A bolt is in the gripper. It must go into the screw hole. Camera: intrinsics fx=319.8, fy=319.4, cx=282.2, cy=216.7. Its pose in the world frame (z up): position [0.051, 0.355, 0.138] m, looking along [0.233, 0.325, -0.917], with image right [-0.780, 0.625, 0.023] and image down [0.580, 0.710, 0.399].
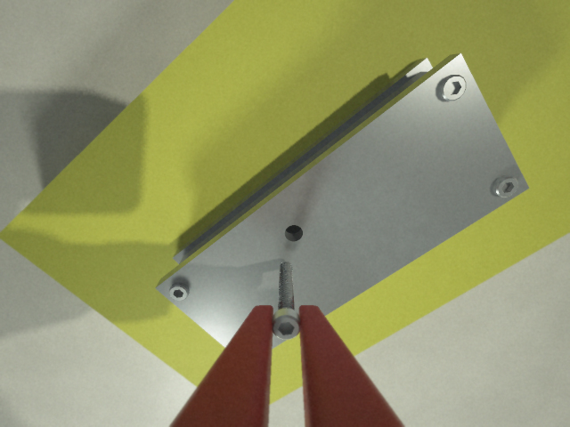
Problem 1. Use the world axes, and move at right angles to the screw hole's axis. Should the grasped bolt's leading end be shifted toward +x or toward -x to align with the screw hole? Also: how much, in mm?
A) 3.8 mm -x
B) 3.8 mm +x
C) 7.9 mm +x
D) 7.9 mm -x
D
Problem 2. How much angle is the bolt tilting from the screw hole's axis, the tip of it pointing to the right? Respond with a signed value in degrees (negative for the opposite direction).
1
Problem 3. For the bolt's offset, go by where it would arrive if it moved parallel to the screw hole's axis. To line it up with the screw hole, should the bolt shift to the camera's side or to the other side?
the camera's side
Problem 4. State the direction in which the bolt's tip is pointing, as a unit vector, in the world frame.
[0.05, 0.11, -0.99]
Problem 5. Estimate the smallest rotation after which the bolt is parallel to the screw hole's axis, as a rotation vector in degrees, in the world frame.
[-6, 3, 0]
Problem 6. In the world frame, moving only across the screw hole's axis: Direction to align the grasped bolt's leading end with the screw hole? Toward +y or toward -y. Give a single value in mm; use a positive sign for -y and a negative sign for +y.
6.1
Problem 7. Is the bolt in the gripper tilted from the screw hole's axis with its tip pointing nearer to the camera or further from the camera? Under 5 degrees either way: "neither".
Further
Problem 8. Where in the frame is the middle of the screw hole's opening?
x=293, y=233
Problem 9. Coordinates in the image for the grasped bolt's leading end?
x=285, y=267
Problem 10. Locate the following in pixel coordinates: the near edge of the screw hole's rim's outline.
x=293, y=225
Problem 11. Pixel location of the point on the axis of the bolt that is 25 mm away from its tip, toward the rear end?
x=286, y=315
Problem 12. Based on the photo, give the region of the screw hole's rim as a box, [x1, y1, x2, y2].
[284, 225, 302, 241]
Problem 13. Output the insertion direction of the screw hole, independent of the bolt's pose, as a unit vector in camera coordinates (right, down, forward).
[-0.02, -0.40, 0.92]
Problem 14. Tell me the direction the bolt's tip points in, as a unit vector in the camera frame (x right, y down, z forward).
[0.01, -0.29, 0.96]
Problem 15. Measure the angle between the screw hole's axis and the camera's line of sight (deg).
27 degrees
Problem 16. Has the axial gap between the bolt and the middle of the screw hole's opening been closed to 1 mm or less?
No
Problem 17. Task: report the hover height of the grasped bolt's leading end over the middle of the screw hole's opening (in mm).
3.2 mm
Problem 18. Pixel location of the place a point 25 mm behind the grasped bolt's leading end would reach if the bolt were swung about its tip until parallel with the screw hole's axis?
x=289, y=326
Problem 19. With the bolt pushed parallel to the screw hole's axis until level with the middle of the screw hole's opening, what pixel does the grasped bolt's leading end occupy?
x=285, y=261
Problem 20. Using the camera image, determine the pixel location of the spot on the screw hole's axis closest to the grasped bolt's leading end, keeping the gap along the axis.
x=294, y=238
